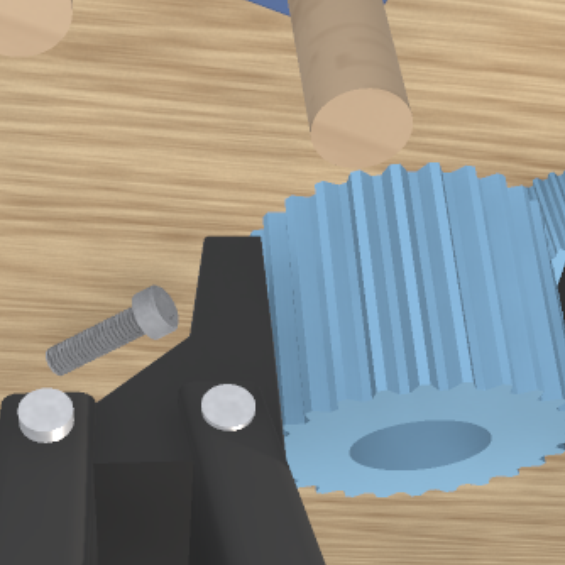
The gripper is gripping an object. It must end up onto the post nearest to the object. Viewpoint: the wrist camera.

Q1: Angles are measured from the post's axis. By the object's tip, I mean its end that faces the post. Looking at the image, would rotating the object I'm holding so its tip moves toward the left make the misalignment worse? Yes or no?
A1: No
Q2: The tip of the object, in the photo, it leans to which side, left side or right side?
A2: right
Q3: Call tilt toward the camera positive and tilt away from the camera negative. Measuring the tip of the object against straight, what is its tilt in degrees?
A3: +15°
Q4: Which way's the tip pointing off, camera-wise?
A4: Toward the camera.
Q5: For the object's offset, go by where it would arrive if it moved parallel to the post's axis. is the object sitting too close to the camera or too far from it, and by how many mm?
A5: too close to the camera, 4 mm
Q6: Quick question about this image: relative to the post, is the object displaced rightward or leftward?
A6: It's displaced rightward.
